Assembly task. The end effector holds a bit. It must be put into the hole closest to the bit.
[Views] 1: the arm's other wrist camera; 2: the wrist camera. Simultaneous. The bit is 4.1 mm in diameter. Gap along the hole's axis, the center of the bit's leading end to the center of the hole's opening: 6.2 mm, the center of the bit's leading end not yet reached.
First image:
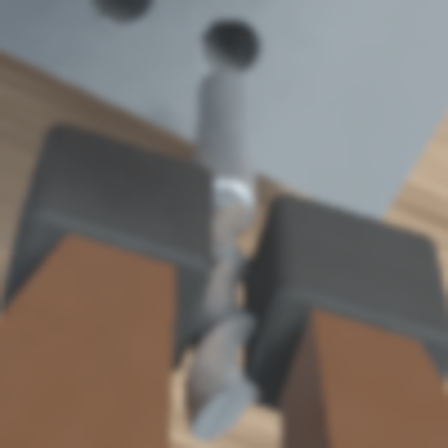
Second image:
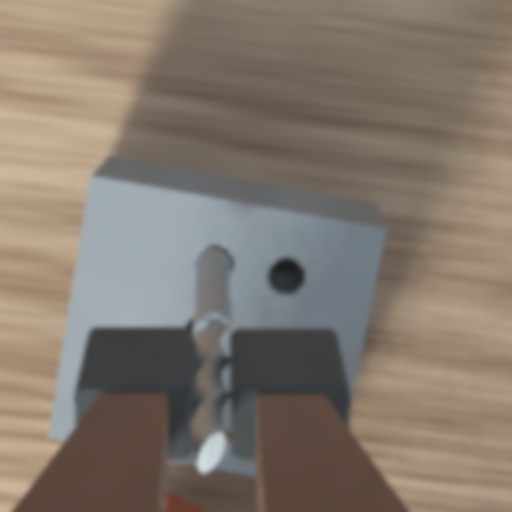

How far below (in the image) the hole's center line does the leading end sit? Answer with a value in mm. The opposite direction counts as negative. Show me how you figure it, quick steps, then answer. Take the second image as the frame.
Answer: Leading end at (212, 262), hole at (214, 263)
Gap along the axis ≈ 6.2 mm
Pushed straight in, it lands at (215, 254)
Its miss has a component of 9.2 px up in the image
Scale that way ≈ 7.81 px/mm
Offset = 9.2 / 7.81 = 1.2 mm
Final answer: -1.2
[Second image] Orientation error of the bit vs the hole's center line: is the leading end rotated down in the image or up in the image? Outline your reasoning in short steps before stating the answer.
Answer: Leading end at (212, 262)
50 mm back along its center line: (212, 408)
If it were straight, that would be at (190, 355)
The difference has a component of 53.8 px down in the image
At about 10.41 px/mm, that's 53.8 / 10.41 = 5.2 mm
Its tail end leans asin(5.2 / 50) = 6° that way, so its leading end points up in the image
Final answer: Up
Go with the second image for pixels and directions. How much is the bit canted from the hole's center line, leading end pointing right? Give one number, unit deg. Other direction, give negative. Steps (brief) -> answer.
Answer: Leading end at (212, 262)
50 mm back along its center line: (212, 408)
If it were straight, that would be at (190, 355)
The difference has a component of 22.1 px right
At about 10.73 px/mm, that's 22.1 / 10.73 = 2.1 mm
Its tail end leans asin(2.1 / 50) = 2° that way, so its leading end points left
Final answer: -2
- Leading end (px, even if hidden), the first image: (224, 93)
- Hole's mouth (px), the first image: (229, 48)
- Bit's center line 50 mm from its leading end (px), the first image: (222, 339)
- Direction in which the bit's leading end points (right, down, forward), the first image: [0.05, -0.31, 0.95]
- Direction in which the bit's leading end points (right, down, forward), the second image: [0.05, -0.31, 0.95]
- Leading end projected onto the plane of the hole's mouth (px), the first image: (224, 62)
